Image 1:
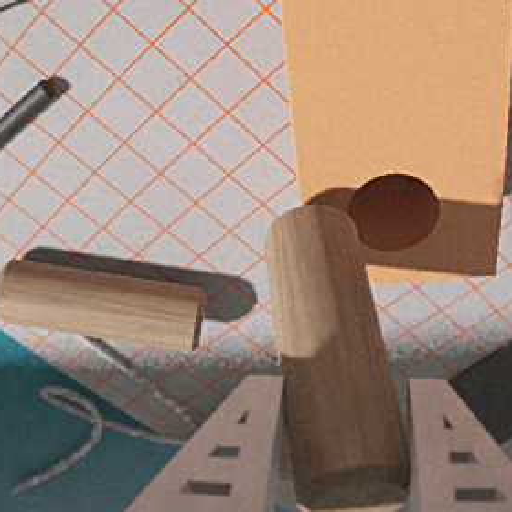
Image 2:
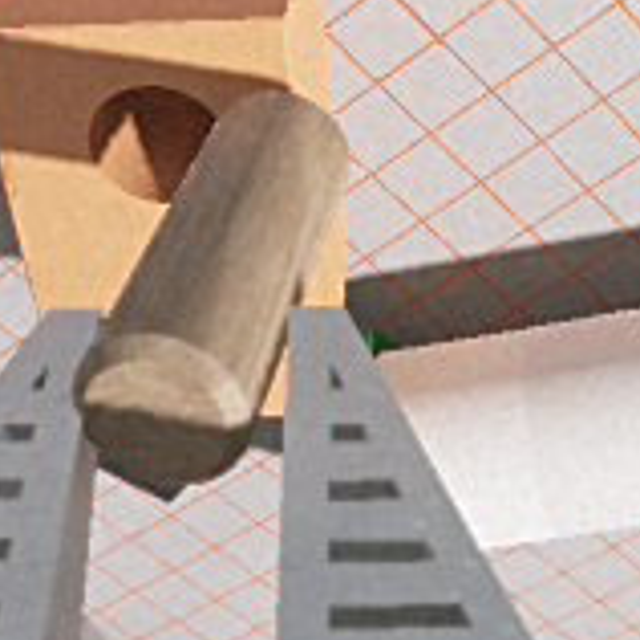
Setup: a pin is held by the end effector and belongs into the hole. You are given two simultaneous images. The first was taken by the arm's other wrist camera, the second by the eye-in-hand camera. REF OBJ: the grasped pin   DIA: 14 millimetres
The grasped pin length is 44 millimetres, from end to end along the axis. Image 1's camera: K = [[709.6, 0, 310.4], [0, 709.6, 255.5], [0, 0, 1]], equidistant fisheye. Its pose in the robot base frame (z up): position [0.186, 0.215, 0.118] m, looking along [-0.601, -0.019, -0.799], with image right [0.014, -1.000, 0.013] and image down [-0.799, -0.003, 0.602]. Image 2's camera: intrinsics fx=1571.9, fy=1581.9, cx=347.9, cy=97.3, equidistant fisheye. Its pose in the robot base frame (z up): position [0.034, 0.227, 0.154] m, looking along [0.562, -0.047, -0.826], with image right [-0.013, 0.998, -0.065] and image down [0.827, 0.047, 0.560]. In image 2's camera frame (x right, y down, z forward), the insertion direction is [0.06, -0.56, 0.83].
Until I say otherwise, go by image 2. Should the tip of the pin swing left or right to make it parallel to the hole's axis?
Left
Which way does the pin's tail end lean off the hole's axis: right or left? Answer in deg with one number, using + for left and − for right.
+8
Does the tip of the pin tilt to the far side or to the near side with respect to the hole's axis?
Far side
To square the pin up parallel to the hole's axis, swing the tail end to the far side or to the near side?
Far side
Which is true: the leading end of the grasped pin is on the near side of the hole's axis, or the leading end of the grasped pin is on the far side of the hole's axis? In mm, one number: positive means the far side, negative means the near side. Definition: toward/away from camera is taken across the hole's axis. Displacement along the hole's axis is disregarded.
-5
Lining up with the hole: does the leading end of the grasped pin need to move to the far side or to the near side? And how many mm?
5 mm to the far side
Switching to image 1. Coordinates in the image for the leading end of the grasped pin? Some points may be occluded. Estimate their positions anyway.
[309, 232]
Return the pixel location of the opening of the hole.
[393, 213]
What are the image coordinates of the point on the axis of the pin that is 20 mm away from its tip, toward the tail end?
[328, 336]
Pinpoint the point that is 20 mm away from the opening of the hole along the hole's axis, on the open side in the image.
[409, 298]
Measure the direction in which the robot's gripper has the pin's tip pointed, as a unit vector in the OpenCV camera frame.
[-0.13, -0.71, 0.69]
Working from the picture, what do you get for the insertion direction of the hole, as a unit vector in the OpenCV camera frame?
[-0.01, -0.60, 0.80]
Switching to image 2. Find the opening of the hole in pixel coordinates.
[158, 146]
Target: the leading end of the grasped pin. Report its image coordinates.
[283, 149]
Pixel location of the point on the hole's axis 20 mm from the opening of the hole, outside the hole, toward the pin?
[122, 276]
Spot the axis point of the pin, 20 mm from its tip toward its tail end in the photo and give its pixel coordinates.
[234, 255]
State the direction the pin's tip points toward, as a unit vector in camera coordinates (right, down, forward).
[0.18, -0.42, 0.89]
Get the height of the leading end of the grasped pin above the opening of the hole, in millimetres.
2
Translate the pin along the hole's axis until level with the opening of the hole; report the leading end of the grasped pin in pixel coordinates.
[285, 135]
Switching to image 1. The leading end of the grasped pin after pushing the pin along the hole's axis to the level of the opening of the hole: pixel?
[309, 224]
